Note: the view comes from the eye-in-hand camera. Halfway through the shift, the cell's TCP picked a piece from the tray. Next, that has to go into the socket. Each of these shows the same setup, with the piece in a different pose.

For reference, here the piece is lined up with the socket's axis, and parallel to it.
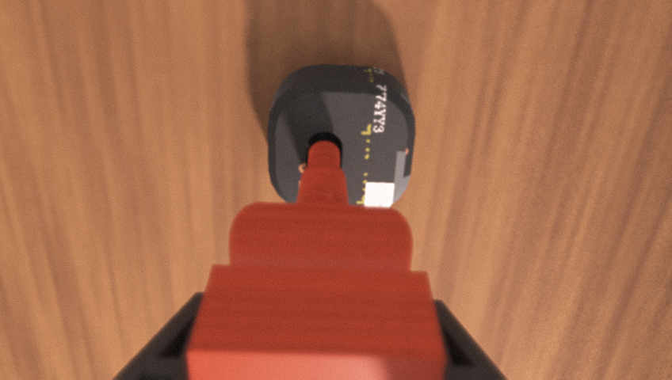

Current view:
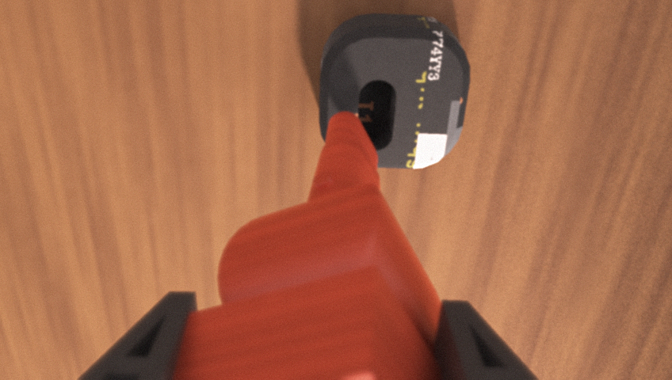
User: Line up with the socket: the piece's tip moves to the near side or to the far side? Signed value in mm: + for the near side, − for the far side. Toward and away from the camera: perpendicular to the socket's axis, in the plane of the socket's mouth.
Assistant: 1.6
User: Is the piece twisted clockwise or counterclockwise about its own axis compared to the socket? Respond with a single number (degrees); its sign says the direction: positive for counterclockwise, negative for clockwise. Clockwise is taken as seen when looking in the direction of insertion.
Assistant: 28
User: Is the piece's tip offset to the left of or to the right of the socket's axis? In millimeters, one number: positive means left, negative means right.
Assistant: 5.0
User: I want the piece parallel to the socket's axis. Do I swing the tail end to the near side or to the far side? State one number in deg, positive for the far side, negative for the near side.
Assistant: -9
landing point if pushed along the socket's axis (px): (353, 126)

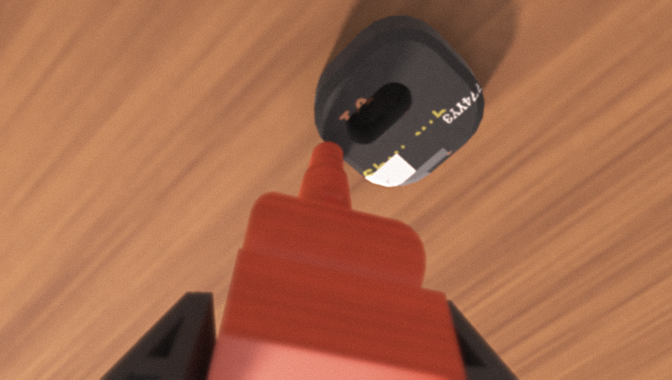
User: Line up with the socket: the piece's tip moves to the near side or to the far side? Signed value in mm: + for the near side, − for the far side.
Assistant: 10.8
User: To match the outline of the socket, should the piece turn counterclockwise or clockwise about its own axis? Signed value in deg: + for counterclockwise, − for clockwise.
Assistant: -29
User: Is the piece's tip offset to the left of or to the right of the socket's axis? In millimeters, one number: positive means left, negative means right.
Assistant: 12.0
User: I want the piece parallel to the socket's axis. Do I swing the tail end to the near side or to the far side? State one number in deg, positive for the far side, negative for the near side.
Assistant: 0
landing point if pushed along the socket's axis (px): (322, 164)

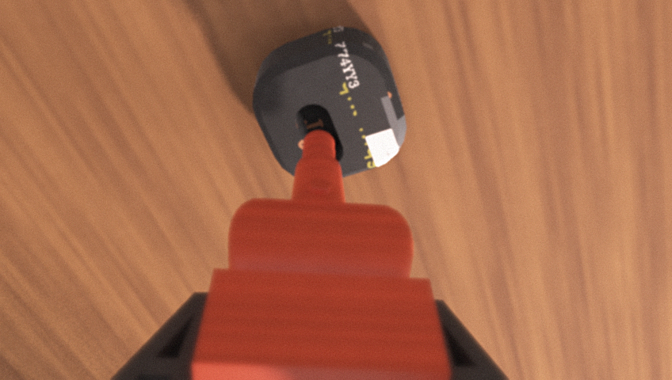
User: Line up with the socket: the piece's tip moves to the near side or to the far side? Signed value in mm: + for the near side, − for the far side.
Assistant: 0.4
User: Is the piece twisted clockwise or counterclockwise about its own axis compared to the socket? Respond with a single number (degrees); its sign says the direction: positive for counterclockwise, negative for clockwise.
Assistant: -24
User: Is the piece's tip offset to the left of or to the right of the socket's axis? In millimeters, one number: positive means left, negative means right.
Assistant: 0.5
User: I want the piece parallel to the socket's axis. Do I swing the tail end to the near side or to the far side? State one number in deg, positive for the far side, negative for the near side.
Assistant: 0
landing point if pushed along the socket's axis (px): (317, 137)

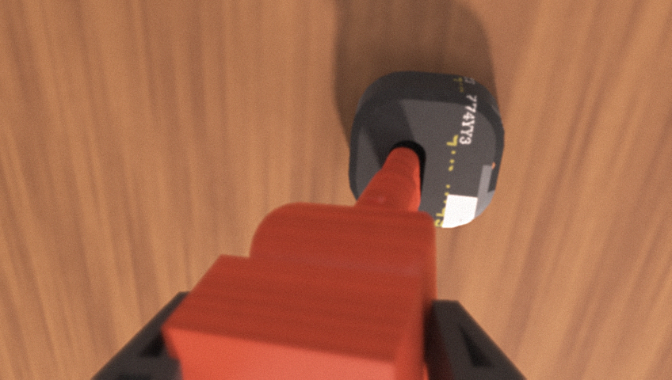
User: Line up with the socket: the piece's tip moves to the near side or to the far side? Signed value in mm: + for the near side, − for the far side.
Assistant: 0.4
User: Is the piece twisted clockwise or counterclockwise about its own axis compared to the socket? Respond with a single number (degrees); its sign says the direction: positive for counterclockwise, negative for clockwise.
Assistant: 8
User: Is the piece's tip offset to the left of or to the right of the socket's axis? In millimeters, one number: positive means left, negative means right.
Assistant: 0.0
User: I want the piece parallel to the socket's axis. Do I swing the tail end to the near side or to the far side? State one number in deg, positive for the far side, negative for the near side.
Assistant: 0
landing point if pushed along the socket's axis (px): (405, 176)

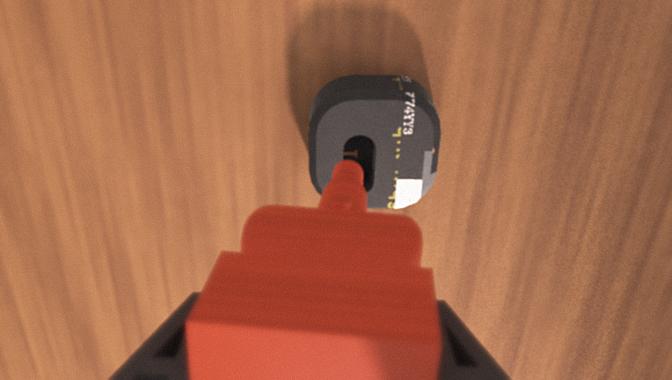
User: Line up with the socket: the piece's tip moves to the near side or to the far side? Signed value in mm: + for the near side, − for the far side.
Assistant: -2.7
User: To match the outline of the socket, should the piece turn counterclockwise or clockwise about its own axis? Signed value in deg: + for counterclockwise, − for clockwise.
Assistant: 2
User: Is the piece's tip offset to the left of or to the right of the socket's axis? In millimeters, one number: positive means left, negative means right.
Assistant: 3.0
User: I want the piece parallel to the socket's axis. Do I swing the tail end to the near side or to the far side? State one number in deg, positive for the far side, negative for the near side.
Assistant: 6
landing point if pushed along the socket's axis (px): (345, 156)

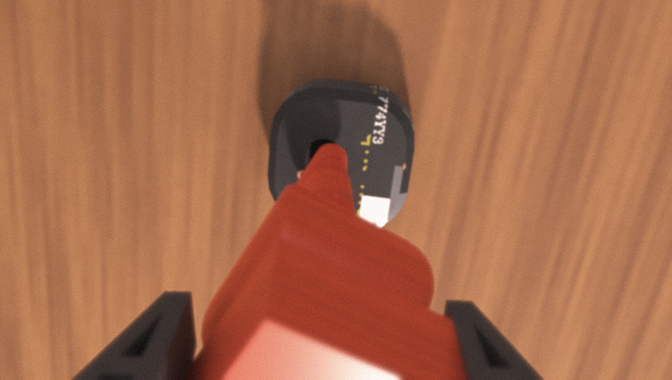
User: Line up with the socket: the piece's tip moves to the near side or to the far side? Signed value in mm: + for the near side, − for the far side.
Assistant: -1.8
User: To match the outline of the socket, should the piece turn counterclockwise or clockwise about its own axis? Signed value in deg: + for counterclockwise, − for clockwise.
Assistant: 25
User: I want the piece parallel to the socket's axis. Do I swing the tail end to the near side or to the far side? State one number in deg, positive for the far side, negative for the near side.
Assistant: -8
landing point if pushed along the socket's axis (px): (322, 166)

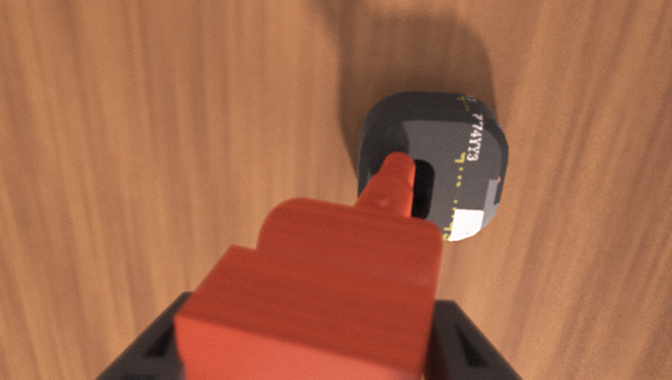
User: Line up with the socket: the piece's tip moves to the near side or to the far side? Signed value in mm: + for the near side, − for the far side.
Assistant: -3.9
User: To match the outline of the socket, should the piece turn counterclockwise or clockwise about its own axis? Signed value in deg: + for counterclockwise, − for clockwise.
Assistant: 0
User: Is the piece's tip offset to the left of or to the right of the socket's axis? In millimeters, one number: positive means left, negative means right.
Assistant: 3.0
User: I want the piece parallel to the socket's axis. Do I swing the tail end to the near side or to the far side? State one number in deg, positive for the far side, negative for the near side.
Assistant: 4
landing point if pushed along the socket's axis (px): (397, 178)
